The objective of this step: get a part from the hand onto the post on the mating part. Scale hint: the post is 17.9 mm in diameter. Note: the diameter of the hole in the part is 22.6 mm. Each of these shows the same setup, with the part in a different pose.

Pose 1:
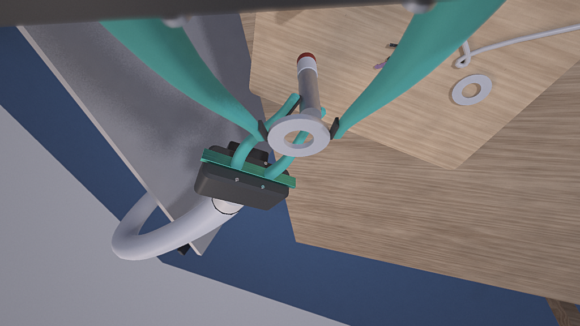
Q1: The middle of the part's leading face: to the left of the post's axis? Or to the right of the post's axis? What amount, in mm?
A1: Left, 9.9 mm
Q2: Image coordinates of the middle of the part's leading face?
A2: (298, 135)

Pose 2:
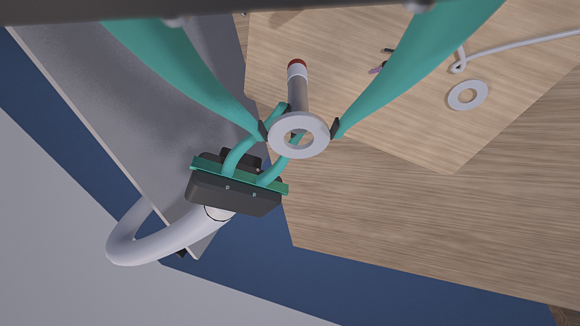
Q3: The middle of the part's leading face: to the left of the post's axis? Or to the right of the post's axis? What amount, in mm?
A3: 0.0 mm
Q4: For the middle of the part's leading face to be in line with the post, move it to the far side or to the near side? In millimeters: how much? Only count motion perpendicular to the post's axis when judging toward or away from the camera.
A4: 0.0 mm
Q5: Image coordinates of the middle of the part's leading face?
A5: (298, 135)

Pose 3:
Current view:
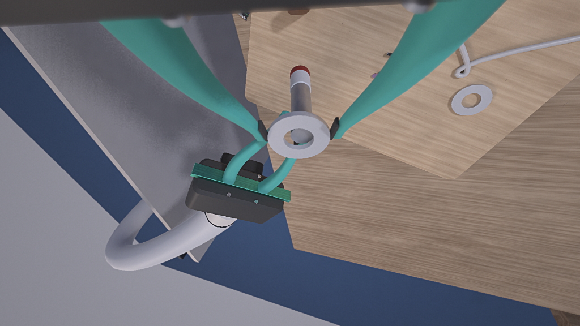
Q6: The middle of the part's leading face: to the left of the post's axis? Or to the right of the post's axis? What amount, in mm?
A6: Left, 2.7 mm
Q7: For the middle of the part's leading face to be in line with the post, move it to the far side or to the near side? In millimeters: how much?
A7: Far side, 2.2 mm
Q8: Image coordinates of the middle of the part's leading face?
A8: (298, 135)

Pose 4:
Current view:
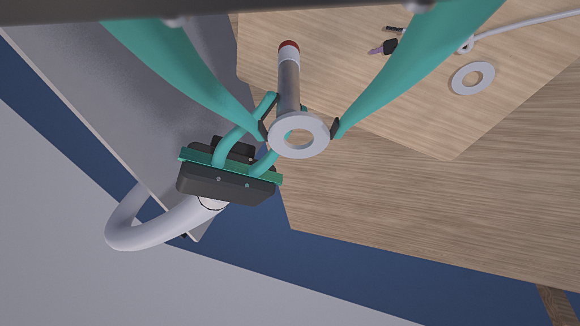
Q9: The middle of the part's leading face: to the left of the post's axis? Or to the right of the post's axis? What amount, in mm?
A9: Right, 7.5 mm
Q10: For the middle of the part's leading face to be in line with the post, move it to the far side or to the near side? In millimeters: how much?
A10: Near side, 11.9 mm
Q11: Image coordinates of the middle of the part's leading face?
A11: (298, 135)

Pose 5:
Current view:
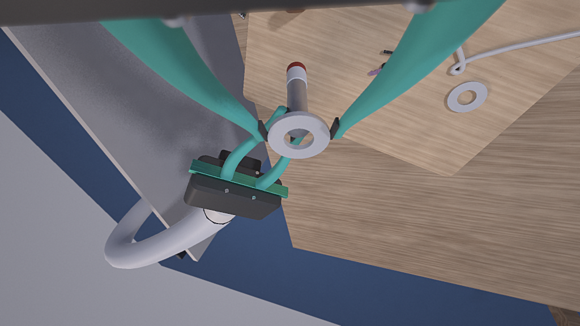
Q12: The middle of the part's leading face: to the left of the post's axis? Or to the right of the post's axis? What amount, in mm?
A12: Right, 0.4 mm
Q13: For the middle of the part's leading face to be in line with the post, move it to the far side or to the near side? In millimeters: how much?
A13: Far side, 1.2 mm
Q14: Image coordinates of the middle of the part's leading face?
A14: (298, 135)

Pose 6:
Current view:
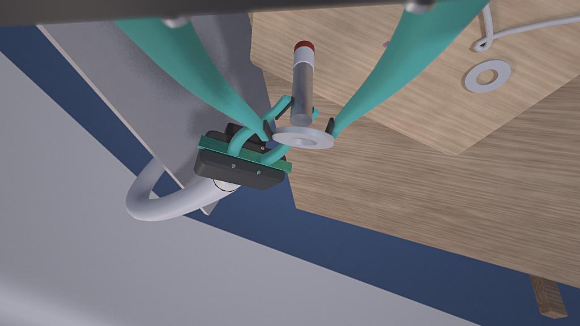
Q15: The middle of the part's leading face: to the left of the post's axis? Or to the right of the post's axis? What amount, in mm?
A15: Right, 2.1 mm
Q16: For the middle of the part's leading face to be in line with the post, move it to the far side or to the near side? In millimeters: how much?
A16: Far side, 3.0 mm
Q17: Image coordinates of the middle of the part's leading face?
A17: (303, 135)

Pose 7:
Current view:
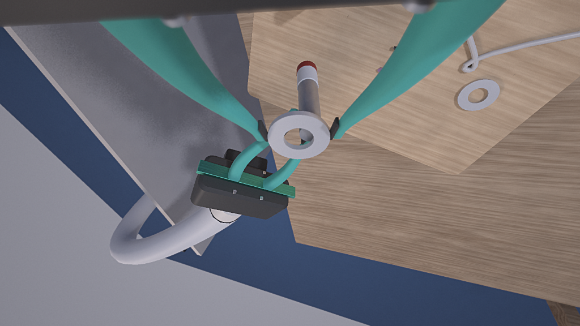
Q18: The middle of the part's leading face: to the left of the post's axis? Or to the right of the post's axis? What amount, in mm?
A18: Left, 9.3 mm
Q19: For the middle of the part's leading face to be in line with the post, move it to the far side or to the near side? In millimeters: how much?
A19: Far side, 0.9 mm
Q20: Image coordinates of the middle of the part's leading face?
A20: (298, 135)

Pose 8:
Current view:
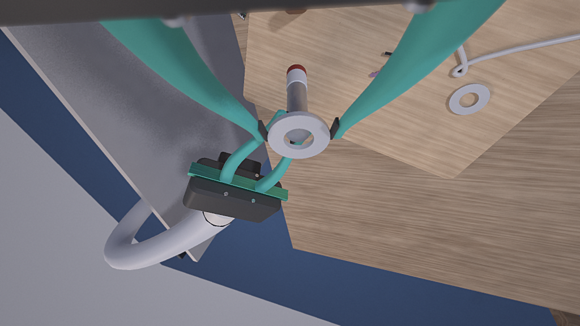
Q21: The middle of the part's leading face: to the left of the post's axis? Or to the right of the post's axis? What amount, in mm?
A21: Right, 0.7 mm
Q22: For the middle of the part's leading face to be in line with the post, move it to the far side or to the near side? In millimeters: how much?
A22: Far side, 1.5 mm
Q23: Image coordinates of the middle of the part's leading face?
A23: (298, 135)
